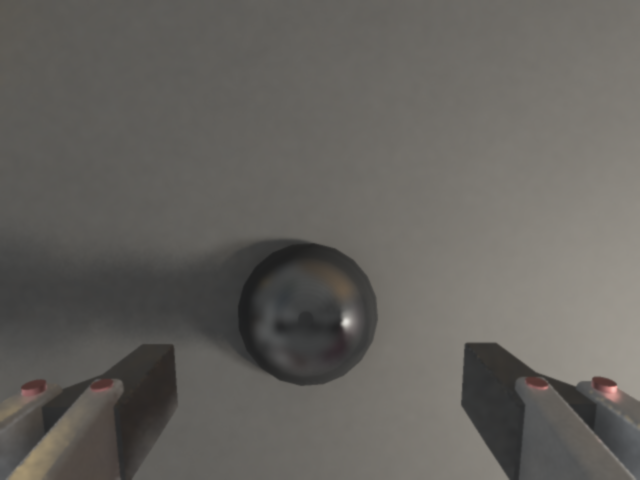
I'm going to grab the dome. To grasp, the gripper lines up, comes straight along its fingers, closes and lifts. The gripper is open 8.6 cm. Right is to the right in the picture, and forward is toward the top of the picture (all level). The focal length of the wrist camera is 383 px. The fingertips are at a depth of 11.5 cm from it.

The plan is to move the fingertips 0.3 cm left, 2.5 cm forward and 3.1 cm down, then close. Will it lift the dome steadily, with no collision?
No

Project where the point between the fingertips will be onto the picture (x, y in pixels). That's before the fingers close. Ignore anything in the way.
[311, 288]
